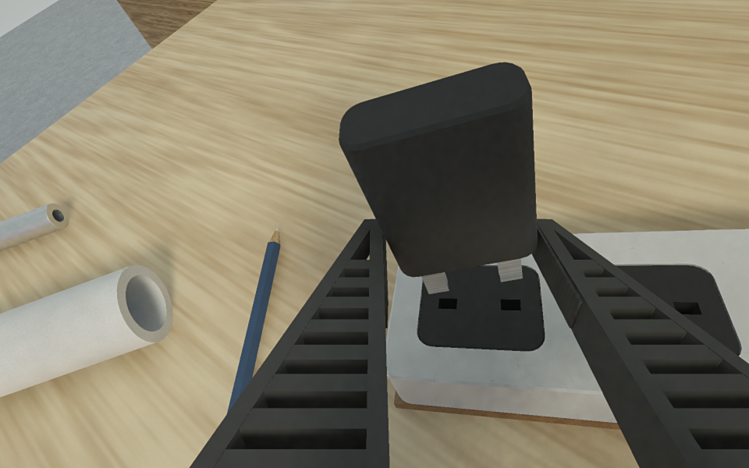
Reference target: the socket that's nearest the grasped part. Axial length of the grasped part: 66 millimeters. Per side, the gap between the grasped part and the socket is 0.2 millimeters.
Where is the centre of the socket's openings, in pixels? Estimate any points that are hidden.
(478, 304)
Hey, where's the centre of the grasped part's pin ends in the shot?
(473, 281)
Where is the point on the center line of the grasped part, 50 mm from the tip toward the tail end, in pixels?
(443, 163)
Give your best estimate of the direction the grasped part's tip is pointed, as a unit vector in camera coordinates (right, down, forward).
[0.31, 0.61, 0.73]
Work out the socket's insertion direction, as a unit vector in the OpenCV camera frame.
[0.25, 0.64, 0.73]
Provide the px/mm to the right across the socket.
2.9
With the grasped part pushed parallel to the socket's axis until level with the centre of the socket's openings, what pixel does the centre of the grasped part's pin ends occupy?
(478, 319)
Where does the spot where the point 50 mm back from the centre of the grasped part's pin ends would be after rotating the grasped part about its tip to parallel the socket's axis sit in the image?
(457, 156)
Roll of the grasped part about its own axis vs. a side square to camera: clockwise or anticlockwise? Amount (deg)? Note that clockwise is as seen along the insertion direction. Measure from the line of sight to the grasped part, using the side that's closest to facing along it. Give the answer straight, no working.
clockwise, 3 deg
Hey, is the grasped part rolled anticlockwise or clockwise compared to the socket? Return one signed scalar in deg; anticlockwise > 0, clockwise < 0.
10
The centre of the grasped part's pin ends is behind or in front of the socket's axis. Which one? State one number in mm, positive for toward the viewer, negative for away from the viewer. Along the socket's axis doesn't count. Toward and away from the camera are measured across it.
6.0
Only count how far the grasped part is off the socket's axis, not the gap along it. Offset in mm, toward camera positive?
6.0 mm
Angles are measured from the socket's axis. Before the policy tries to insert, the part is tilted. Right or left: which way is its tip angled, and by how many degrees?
Right, 4 degrees
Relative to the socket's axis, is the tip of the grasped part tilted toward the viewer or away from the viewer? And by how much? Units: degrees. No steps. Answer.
away, 2 deg
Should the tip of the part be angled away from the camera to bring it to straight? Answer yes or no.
no
